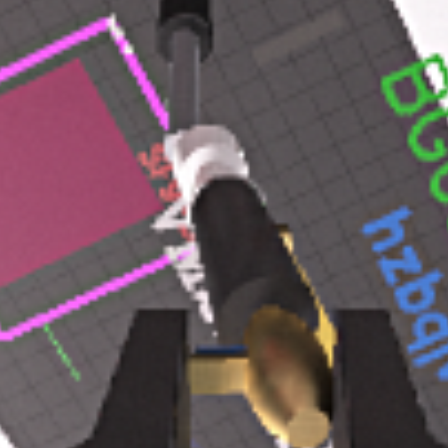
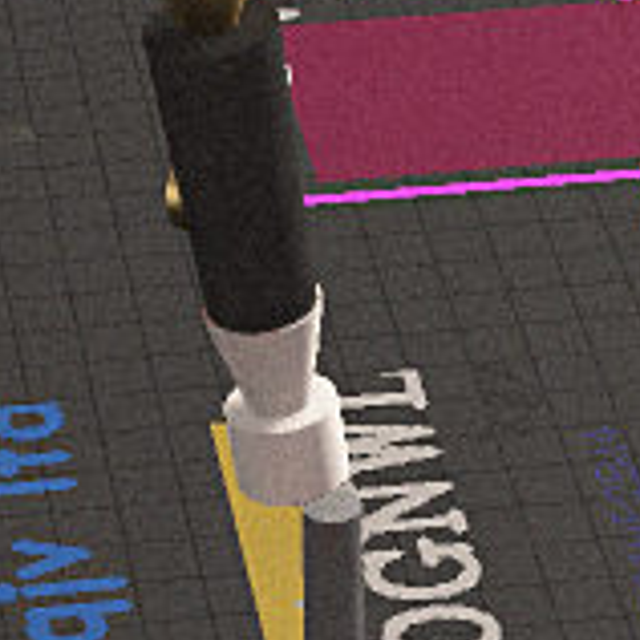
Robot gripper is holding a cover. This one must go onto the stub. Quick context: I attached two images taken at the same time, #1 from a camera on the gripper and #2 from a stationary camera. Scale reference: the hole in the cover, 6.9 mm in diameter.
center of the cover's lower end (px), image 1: (205, 155)
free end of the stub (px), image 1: (182, 148)
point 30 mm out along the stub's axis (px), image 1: (180, 228)
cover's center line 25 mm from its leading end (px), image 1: (229, 218)
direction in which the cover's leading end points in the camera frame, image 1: [-0.20, -0.26, 0.94]
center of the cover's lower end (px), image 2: (293, 476)
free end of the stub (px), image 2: (331, 504)
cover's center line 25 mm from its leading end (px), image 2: (257, 280)
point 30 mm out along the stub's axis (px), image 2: (328, 272)
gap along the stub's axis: 2.9 mm
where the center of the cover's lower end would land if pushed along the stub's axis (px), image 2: (294, 497)
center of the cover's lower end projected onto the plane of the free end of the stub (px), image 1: (205, 149)
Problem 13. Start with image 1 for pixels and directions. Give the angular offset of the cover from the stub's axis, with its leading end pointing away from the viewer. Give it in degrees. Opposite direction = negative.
1
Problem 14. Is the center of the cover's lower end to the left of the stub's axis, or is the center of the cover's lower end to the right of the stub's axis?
right
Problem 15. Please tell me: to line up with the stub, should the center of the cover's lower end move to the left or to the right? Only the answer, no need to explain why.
left
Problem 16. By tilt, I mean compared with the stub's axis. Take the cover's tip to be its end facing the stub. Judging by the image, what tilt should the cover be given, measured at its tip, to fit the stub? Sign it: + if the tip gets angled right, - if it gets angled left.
8°
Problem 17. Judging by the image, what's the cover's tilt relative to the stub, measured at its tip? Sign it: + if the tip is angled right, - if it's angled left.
-8°
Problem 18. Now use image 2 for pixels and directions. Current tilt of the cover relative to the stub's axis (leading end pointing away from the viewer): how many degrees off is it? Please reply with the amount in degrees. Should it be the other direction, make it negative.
-2
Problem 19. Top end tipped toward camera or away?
away
